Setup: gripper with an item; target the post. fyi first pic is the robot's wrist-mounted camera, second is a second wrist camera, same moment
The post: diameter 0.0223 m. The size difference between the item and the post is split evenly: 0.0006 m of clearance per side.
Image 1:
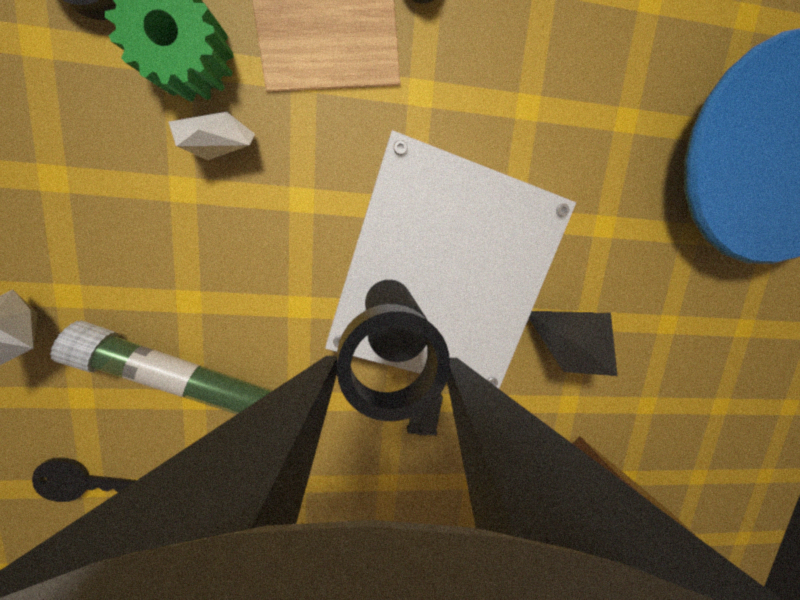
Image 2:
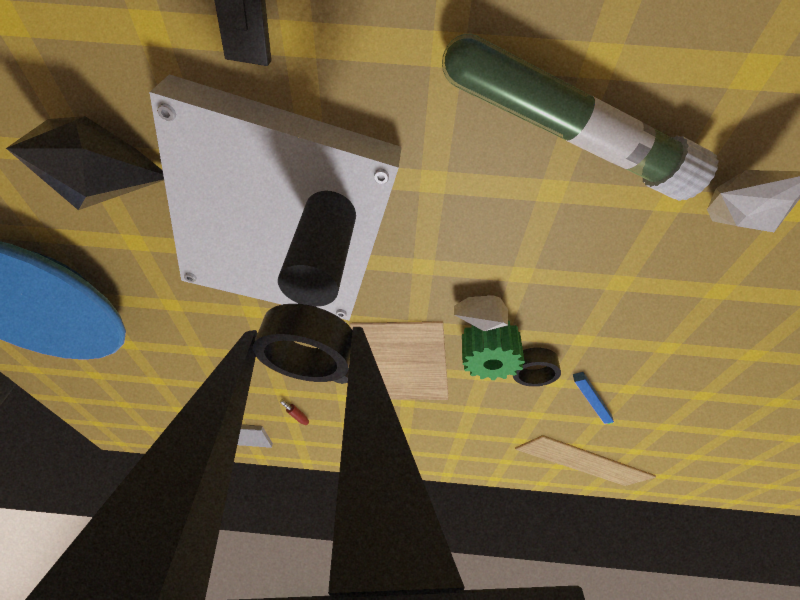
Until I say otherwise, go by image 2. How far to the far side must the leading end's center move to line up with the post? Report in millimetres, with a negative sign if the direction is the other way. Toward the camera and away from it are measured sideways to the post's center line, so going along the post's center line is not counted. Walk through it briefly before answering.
Image 2: leading end at [310, 330], post at [308, 287]
Image 1: leading end at [389, 354], post at [398, 333]
Let g be the gap along the axis, d the offset away from image 2's camera, and s the offset to the right in image 2
s ≈ 4.8 mm
In image 2 it looks 13.7 mm out along the axis: 0.76 g + 0.65 d - 0.01 s = 13.7
In image 1 it looks 5.1 mm out along the axis: 0.34 g - 0.73 d - 0.6 s = 5.1
Solving: g = 19.6 mm, d = -1.8 mm
=> 1.8
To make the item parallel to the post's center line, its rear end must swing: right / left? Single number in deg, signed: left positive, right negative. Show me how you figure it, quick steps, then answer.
Leading end at [310, 330]
10 mm back along its center line: [301, 356]
If it were straight, that would be at [303, 355]
The difference has a component of 0.8 px left
At about 3.18 px/mm, that's 0.8 / 3.18 = 0.3 mm
Its rear end leans asin(0.3 / 10) = 2° that way, so its leading end points right
=> -2
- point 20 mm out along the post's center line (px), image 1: [406, 354]
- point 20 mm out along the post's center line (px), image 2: [294, 330]
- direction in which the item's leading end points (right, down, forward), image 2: [0.13, -0.80, 0.59]
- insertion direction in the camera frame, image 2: [0.08, -0.75, 0.66]
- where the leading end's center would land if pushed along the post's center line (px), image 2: [321, 287]
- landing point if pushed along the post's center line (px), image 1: [384, 333]
